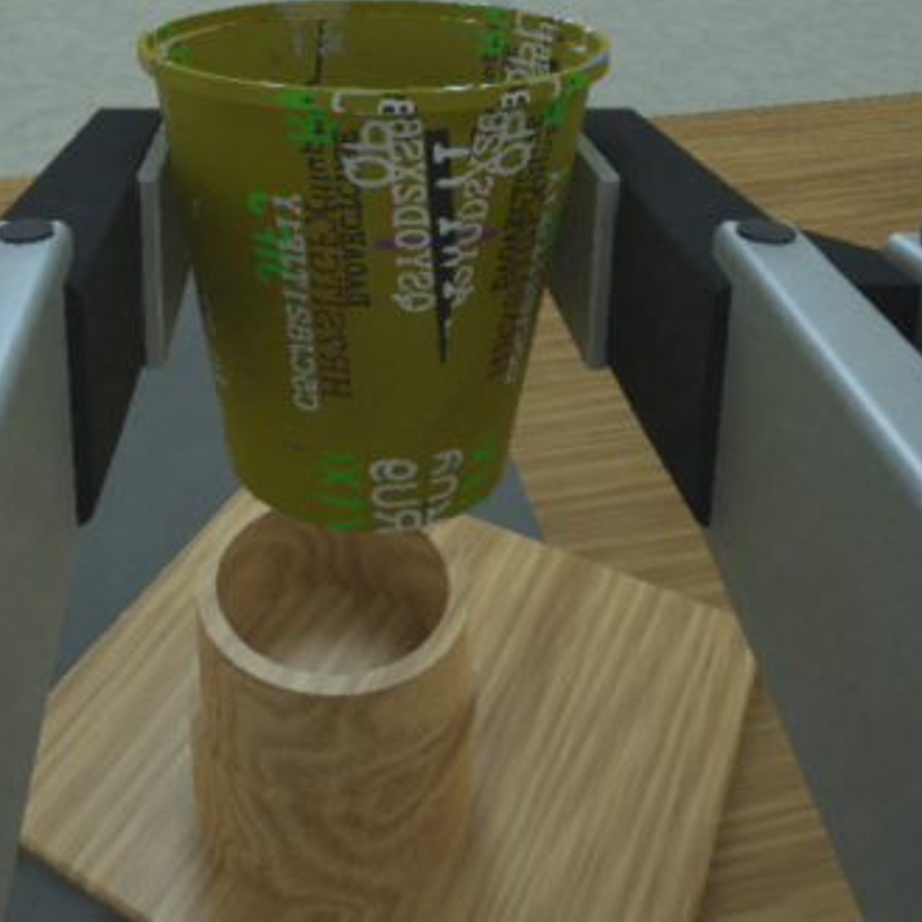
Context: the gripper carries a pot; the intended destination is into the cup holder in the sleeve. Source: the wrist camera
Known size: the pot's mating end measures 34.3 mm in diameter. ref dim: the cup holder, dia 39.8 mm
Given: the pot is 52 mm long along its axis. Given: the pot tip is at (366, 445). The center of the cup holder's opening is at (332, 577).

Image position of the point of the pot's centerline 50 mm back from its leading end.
(370, 54)
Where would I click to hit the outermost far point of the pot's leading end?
(364, 378)
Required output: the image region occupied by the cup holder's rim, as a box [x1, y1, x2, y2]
[215, 498, 449, 674]
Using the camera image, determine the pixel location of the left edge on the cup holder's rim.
(216, 574)
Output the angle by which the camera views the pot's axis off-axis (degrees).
58°
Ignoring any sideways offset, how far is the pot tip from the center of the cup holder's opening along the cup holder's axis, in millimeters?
54 mm
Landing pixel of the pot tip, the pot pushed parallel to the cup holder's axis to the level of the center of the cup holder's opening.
(361, 762)
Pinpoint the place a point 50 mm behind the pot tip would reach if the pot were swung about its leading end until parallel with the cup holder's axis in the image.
(371, 66)
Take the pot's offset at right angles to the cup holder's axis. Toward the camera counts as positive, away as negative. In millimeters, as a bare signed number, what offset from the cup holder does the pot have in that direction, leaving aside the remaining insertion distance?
34
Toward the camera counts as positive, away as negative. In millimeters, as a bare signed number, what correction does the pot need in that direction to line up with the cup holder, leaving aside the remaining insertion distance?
-34
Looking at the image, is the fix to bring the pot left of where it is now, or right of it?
The fix is to bring it left.
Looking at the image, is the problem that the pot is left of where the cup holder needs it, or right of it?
It's right of it.
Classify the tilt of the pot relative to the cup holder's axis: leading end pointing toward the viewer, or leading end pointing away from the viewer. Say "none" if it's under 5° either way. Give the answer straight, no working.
toward
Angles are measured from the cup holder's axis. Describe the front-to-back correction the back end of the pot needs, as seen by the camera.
Leaning toward the camera
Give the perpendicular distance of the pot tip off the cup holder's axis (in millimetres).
35 mm
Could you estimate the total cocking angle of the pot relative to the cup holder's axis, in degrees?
6°
